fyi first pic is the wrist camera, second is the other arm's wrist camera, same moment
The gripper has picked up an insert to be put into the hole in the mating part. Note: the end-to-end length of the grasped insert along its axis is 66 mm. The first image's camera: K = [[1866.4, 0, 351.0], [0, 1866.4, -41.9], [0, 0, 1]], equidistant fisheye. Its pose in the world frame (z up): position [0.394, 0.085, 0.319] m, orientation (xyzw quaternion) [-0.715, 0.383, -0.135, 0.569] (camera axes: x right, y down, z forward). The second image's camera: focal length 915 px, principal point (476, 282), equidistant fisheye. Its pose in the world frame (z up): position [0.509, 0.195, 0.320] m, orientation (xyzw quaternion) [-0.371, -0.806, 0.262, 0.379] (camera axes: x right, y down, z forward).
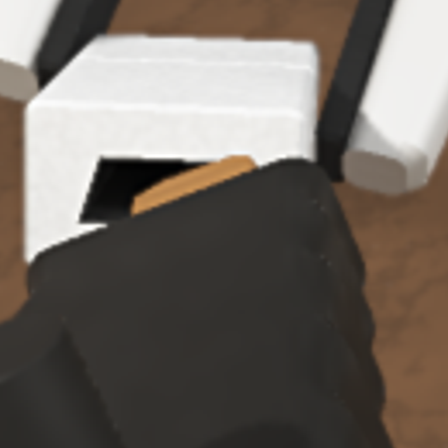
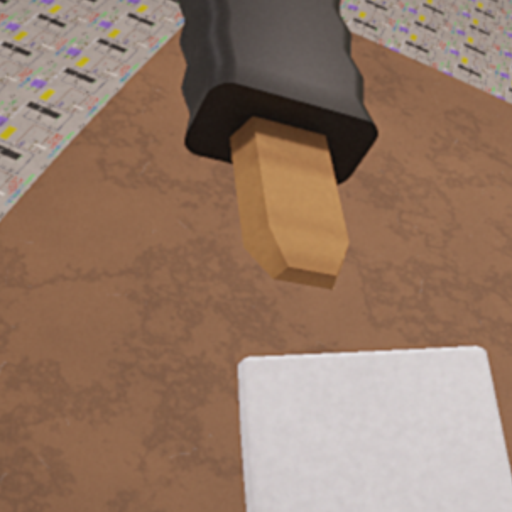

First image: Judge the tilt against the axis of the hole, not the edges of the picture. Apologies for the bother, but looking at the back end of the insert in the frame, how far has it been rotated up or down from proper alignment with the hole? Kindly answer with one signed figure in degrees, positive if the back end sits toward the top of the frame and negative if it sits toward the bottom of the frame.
-5°

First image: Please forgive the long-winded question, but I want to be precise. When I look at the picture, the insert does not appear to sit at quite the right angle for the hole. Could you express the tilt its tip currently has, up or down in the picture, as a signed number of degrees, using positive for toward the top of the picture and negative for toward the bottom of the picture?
+5°

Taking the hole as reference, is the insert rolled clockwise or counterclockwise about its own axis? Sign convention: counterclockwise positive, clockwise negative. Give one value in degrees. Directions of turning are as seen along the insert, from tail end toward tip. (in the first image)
23

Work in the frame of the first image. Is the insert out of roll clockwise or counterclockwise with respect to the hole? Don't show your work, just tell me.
counterclockwise

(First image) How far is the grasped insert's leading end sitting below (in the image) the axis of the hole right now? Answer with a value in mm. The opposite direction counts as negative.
-2.8

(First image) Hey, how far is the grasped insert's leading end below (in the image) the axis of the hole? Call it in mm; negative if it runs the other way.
-2.8
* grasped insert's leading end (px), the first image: (202, 180)
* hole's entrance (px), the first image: (163, 193)
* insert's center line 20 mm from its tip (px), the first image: (194, 300)
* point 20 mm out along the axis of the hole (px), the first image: (124, 272)
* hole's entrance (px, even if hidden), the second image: (357, 385)
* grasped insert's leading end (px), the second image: (308, 277)
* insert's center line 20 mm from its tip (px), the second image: (278, 115)
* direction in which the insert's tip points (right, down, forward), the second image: [0.26, 0.78, -0.57]
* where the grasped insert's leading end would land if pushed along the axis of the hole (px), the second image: (316, 371)
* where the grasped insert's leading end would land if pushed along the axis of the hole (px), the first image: (214, 152)

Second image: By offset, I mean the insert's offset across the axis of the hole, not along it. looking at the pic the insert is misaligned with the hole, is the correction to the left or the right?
to the right
